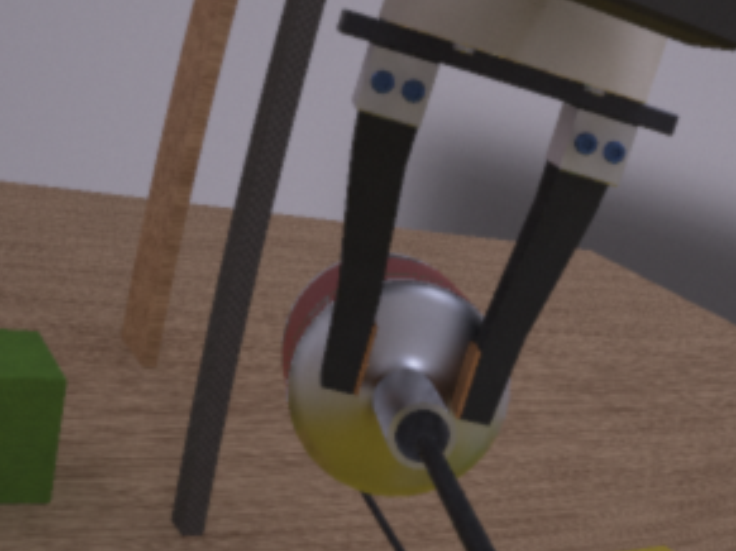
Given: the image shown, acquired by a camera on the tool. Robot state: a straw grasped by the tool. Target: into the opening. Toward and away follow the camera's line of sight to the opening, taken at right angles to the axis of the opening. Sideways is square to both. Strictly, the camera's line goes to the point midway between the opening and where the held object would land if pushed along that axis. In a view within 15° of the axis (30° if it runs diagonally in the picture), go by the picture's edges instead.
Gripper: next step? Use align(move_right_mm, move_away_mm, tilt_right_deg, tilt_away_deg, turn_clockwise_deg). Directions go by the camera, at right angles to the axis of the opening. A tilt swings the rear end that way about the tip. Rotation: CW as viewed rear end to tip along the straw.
align(0.0, 1.5, 0, 0, 0)
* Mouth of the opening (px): [422, 436]
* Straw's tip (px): [426, 445]
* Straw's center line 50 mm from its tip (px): [468, 527]
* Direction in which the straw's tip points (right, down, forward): [-0.27, -0.15, 0.95]
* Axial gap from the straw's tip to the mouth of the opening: 10.8 mm
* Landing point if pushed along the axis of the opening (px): [419, 430]
